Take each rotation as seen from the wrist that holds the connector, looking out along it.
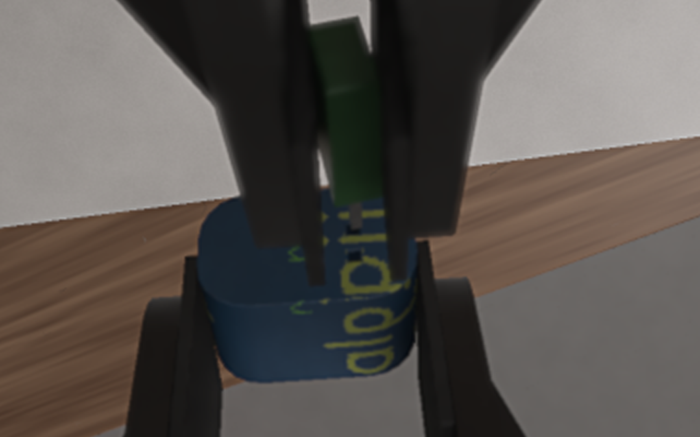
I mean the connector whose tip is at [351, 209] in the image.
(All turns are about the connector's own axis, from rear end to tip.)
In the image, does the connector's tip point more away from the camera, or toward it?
away
